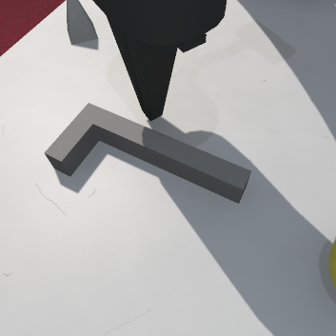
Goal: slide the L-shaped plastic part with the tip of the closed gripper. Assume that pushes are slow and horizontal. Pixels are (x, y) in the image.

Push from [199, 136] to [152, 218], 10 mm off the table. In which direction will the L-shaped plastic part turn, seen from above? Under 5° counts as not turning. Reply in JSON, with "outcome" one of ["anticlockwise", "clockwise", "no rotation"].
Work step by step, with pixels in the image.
In the image, it goes mostly down.
The center of mass is at [141, 149].
The push's line passes right of the center of mass.
Pushing down, right of the center of mass, turns it clockwise.
Answer: {"outcome": "clockwise"}
